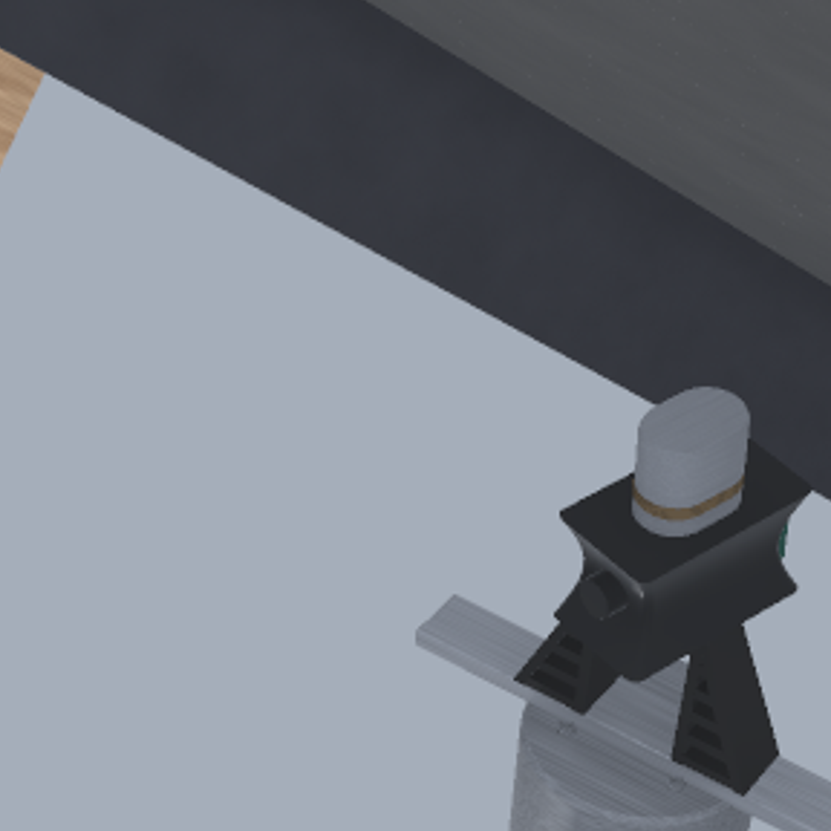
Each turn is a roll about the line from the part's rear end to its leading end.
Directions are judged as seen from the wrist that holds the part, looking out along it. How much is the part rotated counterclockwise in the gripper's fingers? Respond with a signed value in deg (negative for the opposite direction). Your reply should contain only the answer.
18
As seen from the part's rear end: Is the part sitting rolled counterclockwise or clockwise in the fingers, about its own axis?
counterclockwise
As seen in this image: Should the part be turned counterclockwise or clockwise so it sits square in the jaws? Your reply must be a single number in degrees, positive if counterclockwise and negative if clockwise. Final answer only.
18
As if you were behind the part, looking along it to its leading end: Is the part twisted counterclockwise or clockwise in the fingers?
counterclockwise
